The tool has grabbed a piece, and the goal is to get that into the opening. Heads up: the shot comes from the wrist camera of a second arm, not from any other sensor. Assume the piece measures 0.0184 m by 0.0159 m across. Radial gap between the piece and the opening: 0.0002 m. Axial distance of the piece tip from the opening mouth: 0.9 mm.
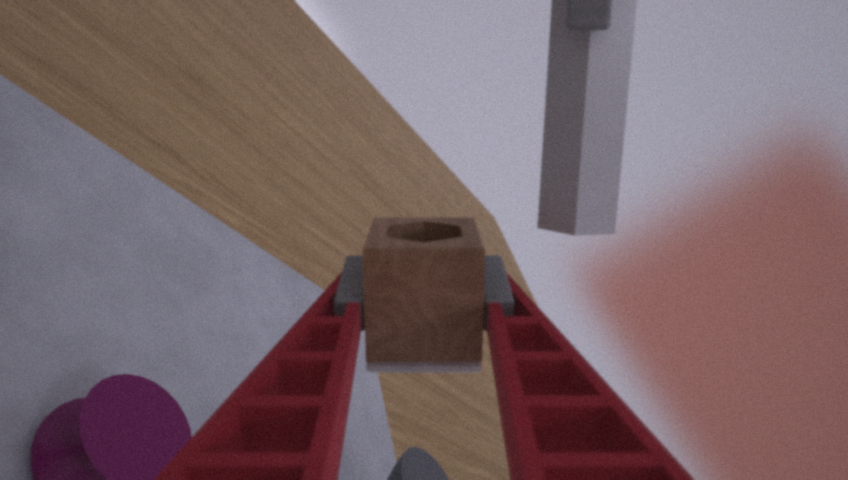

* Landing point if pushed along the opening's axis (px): x=576, y=230
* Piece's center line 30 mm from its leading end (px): x=587, y=84
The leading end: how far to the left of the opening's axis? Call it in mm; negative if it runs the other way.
-32.9
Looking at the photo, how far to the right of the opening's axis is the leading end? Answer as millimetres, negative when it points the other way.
32.9
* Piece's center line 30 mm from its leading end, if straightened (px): x=586, y=84
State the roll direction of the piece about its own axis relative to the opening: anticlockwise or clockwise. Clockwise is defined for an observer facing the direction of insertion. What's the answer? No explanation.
Clockwise
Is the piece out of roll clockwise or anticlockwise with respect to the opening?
Clockwise
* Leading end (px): x=576, y=226
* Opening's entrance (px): x=424, y=231
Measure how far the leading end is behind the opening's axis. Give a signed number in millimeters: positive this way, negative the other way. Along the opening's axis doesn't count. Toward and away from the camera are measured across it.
4.6
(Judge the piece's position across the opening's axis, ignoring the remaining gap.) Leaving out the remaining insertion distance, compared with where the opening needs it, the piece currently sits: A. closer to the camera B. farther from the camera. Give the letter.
B
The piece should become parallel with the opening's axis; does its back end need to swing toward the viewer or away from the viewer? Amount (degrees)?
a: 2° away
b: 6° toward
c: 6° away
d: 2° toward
d
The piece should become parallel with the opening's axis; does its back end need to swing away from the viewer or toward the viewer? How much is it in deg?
Toward, 2°
